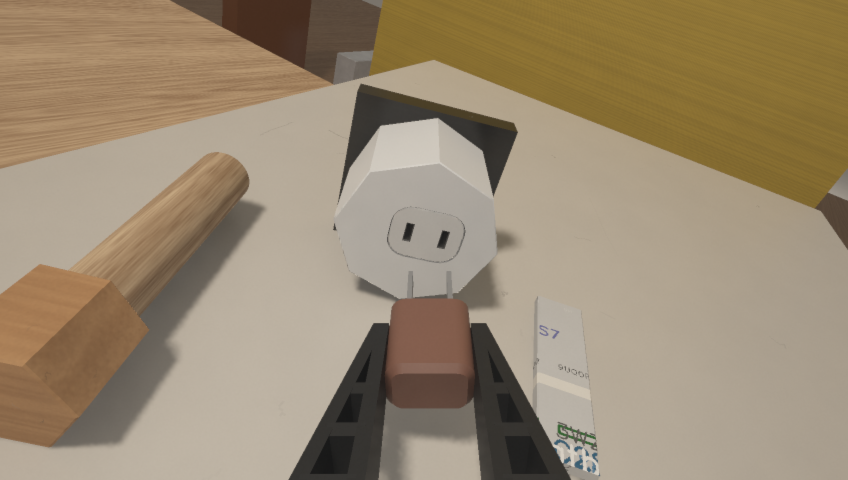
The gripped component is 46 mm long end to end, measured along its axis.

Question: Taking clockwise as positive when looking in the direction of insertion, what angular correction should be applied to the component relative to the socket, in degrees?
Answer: 14.6°
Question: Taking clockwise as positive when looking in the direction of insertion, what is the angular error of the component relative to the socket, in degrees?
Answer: -14.6°
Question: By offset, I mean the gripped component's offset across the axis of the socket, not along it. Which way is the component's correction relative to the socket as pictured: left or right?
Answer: Left
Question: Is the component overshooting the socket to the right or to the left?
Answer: right
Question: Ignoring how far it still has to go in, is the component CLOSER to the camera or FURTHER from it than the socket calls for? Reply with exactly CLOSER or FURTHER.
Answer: FURTHER
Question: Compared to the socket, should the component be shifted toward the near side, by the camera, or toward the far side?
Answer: Toward the near side, 7.4 mm.
